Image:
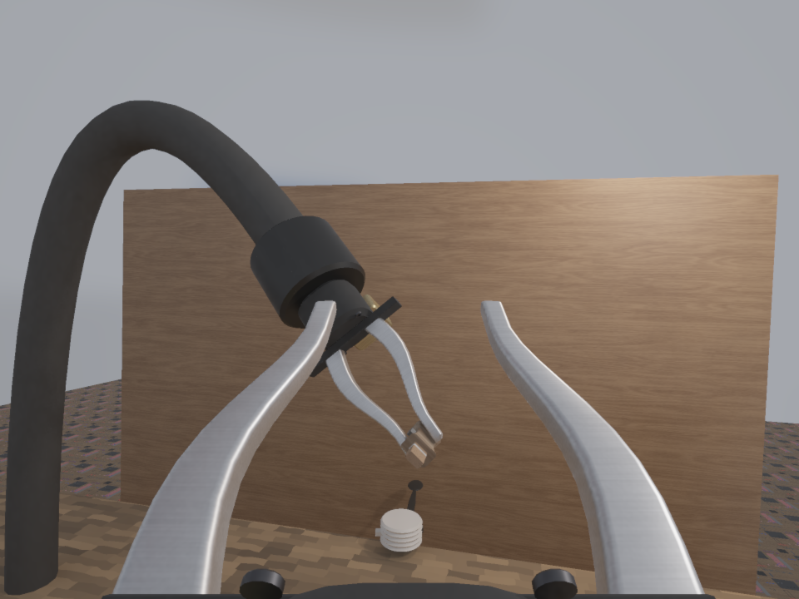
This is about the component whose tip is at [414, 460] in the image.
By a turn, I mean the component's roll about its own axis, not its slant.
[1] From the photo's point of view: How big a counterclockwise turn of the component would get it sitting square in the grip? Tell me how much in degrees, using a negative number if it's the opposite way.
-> -8
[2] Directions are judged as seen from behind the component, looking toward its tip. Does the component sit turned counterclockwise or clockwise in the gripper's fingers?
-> Clockwise
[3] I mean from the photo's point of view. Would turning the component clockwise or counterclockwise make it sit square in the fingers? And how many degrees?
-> Clockwise, 8°
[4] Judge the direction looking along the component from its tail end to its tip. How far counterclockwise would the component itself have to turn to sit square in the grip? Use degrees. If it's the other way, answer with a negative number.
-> +8
